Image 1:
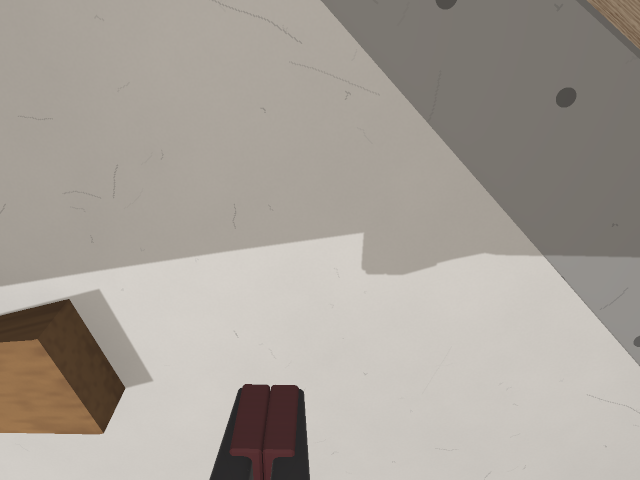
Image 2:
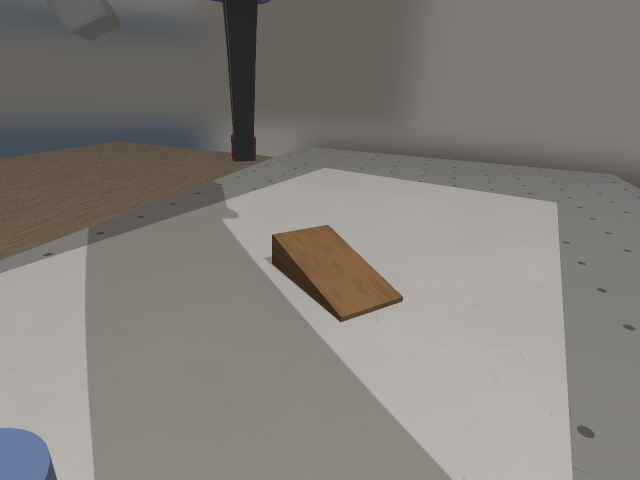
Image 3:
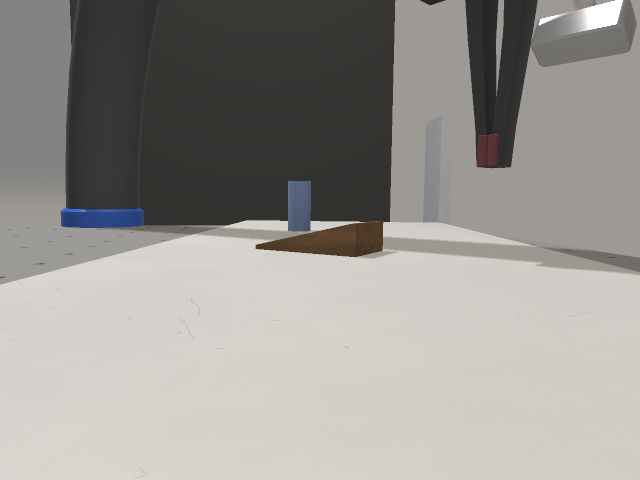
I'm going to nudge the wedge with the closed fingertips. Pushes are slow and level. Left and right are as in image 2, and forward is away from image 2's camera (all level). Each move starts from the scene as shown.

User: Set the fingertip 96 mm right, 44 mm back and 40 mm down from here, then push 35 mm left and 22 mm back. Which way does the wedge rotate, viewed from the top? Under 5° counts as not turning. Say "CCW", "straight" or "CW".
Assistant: CCW

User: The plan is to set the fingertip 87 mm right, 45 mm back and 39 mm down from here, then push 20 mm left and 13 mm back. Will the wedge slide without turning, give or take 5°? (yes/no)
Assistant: no

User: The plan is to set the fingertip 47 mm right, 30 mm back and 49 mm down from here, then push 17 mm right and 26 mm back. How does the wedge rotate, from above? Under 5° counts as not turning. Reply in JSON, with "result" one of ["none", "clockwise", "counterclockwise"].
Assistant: {"result": "clockwise"}

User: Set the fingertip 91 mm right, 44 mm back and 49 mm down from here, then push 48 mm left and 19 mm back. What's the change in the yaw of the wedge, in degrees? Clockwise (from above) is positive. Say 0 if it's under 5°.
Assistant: -41

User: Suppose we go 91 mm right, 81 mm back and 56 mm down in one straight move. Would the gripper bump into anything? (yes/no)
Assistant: yes

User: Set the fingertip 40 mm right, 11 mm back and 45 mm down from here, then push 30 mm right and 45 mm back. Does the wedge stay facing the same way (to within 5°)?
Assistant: No.

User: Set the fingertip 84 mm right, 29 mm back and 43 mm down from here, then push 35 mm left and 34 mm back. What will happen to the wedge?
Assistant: It slides, and turns counterclockwise by about 30° (seen from above).

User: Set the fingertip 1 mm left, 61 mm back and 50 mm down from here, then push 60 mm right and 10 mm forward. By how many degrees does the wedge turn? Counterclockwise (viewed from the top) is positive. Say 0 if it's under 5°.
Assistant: -15

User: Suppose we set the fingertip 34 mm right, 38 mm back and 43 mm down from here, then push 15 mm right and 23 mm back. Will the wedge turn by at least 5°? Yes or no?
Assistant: No
